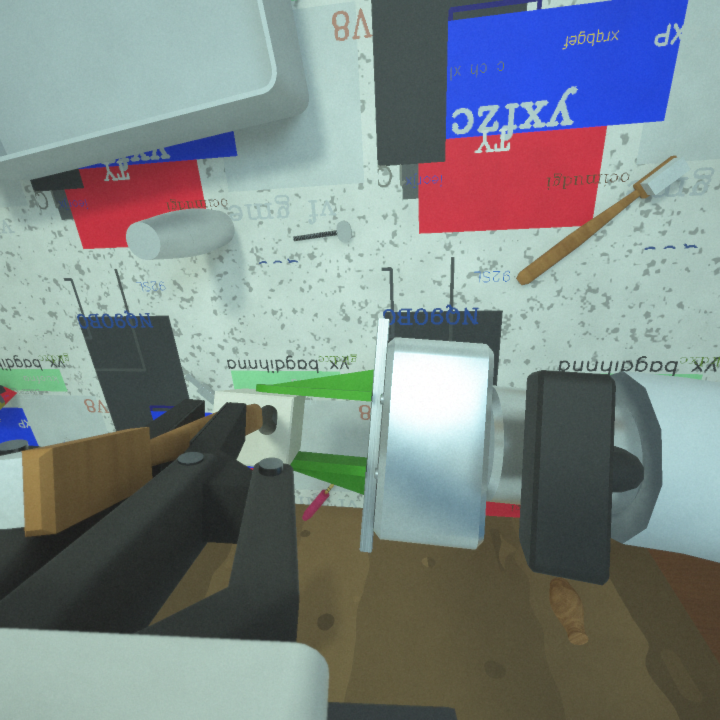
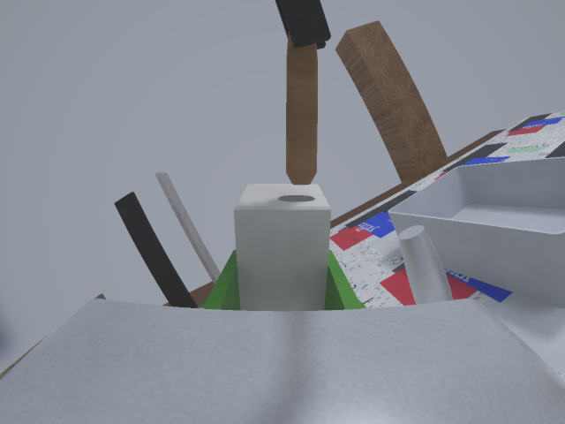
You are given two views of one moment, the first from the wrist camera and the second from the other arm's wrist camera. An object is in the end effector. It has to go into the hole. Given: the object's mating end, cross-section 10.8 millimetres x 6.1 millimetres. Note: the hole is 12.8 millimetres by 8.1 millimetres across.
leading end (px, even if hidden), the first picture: (257, 416)
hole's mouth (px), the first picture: (267, 420)
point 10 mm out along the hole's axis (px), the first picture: (262, 422)
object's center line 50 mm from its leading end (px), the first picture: (213, 431)
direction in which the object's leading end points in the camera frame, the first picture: [-0.01, 0.07, 1.00]
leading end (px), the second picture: (301, 184)
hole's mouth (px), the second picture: (296, 198)
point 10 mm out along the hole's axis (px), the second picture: (296, 169)
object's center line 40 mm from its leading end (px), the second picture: (302, 69)
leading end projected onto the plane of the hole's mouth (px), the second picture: (301, 195)
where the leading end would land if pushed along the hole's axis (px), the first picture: (259, 415)

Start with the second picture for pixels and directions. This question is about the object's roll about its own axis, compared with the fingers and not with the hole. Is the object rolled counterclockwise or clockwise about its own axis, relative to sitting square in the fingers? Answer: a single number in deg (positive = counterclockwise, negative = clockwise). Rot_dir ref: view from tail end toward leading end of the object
10

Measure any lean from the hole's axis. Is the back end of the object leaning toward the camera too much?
No

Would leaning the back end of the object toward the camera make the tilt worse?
No

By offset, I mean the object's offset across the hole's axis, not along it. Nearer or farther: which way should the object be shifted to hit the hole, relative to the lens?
Nearer

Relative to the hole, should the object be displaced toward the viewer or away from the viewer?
Toward the viewer

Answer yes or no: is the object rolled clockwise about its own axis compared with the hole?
no

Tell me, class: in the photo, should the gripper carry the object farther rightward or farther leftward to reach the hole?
It should carry it farther leftward.
